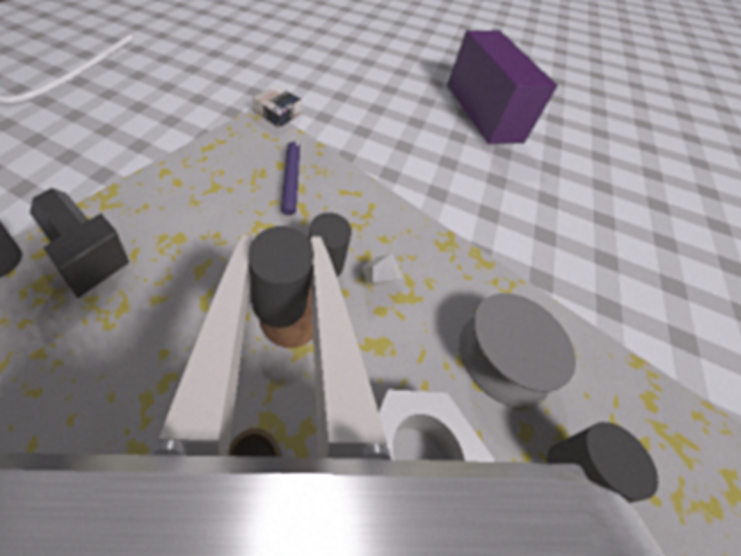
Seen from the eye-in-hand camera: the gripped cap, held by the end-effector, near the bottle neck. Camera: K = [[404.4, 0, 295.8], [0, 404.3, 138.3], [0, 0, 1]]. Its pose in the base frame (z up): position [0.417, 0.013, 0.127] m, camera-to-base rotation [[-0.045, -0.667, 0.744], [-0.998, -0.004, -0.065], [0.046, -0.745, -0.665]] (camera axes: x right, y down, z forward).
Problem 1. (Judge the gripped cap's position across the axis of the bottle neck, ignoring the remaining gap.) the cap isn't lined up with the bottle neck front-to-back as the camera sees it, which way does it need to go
forward, toward the camera
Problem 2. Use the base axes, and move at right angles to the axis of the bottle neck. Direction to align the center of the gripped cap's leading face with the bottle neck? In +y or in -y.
+y
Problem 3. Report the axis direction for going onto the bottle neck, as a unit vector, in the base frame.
[0.00, 0.00, -1.00]
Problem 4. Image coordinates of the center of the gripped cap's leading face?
[279, 299]
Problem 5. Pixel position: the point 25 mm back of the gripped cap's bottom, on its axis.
[280, 261]
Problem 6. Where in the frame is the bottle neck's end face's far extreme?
[253, 427]
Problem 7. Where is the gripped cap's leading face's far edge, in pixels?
[278, 273]
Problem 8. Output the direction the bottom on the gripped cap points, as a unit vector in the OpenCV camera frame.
[-0.05, 0.75, 0.67]
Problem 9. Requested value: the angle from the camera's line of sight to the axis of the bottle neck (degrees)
10°
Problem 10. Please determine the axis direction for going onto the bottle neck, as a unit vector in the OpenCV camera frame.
[-0.05, 0.75, 0.67]
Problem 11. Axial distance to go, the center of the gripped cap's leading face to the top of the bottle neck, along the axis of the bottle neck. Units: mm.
Can't tell exactly from nearly end-on: about 0 to 9 mm. A look from the side would settle it.
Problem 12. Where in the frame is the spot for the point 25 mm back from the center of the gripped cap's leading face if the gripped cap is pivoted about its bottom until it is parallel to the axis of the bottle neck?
[280, 261]
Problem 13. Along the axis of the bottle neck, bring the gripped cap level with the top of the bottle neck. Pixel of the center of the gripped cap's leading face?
[279, 302]
